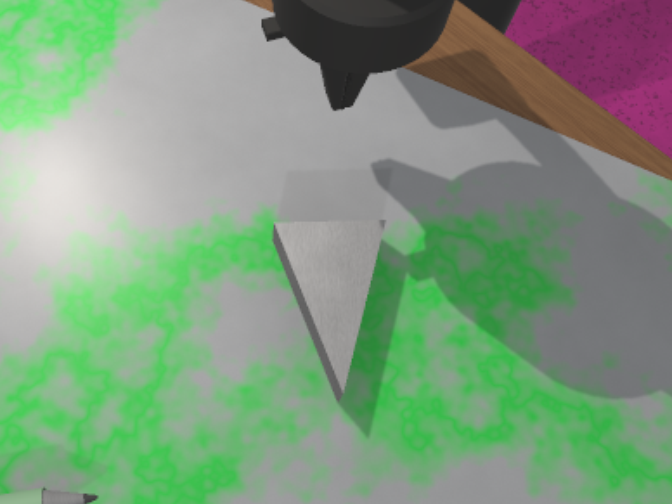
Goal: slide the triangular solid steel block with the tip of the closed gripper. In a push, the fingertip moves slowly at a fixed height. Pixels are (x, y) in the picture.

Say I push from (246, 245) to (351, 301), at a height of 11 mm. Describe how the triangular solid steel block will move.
It slides along with almost no turn.
